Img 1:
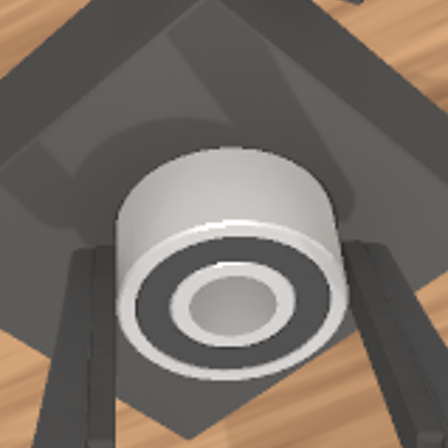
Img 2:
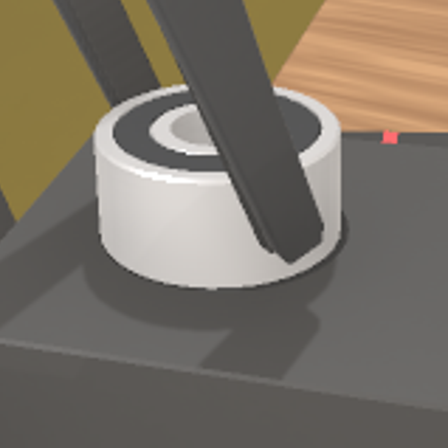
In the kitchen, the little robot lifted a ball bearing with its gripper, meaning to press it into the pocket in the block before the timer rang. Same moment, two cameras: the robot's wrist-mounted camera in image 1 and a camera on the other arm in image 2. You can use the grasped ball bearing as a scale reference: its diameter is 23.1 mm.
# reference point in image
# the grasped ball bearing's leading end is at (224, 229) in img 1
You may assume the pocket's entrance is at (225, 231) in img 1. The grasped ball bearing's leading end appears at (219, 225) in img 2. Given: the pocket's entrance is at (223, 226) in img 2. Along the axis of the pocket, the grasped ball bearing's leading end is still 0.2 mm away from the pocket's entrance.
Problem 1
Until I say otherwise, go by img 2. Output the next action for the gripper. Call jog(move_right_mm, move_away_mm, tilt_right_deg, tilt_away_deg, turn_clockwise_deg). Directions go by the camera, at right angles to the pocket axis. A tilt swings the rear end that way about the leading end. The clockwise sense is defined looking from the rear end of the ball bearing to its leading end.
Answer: jog(0.3, 0.3, 0, 0, 0)
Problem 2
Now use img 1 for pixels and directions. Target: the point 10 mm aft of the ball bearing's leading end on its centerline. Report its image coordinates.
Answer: (232, 302)
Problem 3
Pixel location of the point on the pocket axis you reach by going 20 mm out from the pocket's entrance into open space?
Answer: (241, 387)
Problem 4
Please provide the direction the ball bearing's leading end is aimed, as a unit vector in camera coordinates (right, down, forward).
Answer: [-0.04, -0.55, 0.83]
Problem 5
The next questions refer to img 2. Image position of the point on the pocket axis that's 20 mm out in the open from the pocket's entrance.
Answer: (218, 32)
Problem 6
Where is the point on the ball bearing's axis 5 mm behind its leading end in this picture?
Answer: (218, 179)
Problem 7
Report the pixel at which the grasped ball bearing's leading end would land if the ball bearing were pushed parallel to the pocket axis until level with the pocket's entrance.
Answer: (219, 228)
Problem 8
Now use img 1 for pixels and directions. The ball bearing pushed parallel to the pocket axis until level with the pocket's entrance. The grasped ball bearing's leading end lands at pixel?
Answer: (224, 228)
